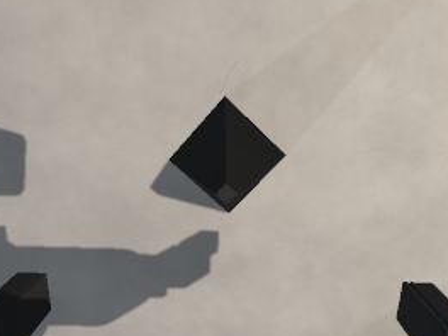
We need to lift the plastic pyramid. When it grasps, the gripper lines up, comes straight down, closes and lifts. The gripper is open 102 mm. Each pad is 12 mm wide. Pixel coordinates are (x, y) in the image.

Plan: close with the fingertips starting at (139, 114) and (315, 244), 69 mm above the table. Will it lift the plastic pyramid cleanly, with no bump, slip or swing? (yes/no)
yes
